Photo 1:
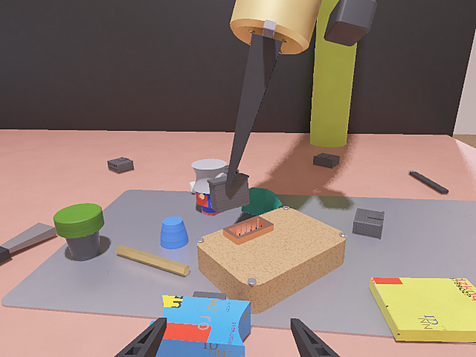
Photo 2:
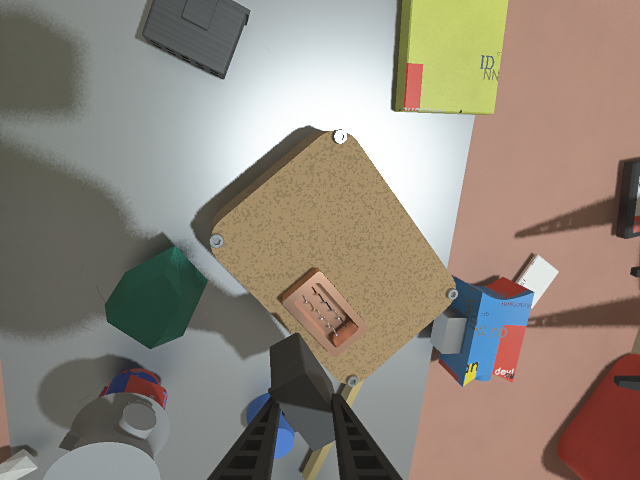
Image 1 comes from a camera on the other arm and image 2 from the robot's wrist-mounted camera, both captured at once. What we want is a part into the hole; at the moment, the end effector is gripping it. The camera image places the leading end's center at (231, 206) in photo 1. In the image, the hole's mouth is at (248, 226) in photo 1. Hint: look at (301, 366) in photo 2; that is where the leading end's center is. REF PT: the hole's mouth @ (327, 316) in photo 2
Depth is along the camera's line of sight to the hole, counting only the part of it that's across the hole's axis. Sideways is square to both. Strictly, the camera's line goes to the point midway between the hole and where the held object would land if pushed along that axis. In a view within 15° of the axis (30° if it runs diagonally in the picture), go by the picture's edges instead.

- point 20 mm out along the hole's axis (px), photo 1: (248, 205)
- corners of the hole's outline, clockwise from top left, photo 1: (228, 229), (257, 218), (268, 224), (238, 236)
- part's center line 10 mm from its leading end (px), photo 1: (229, 195)
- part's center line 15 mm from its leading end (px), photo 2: (305, 390)
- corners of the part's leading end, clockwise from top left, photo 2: (268, 347), (298, 330), (333, 383), (305, 398)
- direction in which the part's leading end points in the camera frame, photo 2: [-0.15, -0.33, 0.93]
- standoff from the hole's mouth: 12 mm
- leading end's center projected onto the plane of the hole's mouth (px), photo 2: (296, 350)
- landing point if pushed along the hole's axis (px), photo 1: (231, 218)
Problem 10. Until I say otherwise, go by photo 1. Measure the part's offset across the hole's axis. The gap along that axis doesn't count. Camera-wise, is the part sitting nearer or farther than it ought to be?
farther
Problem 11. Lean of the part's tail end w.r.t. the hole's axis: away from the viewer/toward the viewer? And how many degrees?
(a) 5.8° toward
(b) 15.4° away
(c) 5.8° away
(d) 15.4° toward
c
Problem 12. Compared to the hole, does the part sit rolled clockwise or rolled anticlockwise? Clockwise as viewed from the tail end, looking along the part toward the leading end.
clockwise
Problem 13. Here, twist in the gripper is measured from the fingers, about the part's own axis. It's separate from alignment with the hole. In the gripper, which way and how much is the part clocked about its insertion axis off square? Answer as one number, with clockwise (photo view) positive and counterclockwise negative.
-28.9°
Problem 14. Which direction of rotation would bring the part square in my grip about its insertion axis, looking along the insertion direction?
Clockwise
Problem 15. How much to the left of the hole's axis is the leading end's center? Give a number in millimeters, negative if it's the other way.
15
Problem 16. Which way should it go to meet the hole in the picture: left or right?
Right
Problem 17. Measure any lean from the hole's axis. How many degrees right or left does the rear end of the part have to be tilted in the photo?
4.5° right.
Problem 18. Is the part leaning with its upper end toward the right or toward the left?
Its upper end is leaning toward the left.
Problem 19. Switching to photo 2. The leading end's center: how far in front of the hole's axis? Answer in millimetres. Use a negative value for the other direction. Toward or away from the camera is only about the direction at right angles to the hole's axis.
-9
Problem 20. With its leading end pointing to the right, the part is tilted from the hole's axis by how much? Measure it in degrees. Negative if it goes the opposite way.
7.0
